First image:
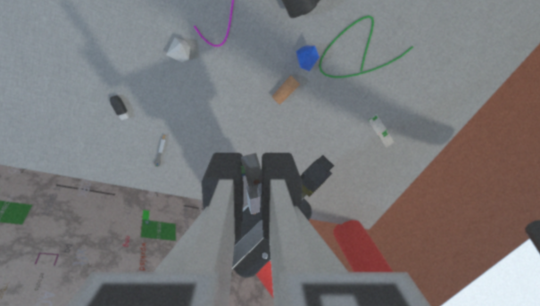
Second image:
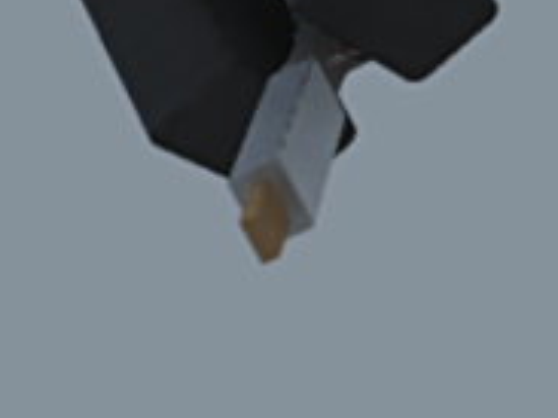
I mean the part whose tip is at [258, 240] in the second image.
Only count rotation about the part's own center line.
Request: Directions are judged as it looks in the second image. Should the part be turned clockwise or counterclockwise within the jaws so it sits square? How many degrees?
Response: Counterclockwise, 15.6°
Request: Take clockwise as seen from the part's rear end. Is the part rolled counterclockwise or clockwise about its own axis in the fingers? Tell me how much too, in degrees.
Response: Counterclockwise, 15.6°
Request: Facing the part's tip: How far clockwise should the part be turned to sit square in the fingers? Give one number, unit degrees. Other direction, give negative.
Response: -15.6
